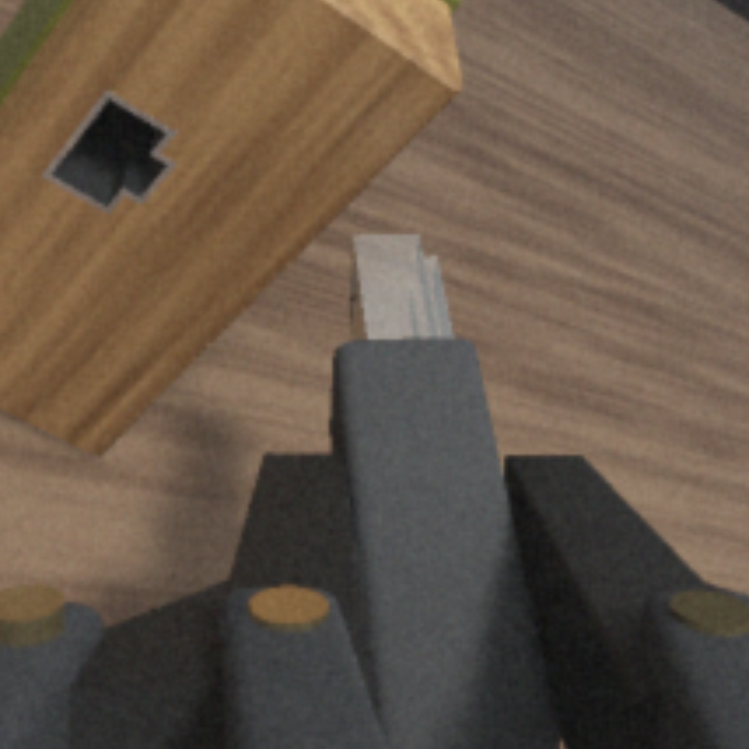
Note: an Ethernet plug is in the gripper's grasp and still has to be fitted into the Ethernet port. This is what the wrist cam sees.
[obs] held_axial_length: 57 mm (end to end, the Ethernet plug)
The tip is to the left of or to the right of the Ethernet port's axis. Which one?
Right
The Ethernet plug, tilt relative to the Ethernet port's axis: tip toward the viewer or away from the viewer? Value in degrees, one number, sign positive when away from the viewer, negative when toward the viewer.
-5
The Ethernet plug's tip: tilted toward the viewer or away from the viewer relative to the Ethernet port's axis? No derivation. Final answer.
Toward
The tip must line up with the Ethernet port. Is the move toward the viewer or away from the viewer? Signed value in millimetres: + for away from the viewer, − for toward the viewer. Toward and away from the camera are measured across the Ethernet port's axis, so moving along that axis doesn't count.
-7
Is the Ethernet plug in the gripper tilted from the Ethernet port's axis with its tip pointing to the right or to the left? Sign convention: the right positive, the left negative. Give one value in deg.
-5
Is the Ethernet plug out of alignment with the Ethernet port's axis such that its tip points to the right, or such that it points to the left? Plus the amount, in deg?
Left, 5°
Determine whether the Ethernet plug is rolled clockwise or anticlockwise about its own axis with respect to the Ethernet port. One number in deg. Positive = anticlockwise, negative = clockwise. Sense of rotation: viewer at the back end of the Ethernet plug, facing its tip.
36
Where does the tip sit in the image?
(382, 272)
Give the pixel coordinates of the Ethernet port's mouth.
(108, 154)
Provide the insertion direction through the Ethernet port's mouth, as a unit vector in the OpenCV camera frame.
[0.04, -0.61, 0.79]
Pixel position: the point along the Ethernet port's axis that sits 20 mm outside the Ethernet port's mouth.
(75, 277)
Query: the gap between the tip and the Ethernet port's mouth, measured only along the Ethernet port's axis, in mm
7 mm
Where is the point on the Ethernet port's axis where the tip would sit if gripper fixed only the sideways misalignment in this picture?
(97, 194)
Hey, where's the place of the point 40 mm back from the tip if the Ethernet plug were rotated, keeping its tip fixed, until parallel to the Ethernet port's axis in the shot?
(400, 604)
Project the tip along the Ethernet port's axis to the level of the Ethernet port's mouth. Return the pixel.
(380, 231)
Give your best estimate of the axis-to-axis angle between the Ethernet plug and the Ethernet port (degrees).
7°
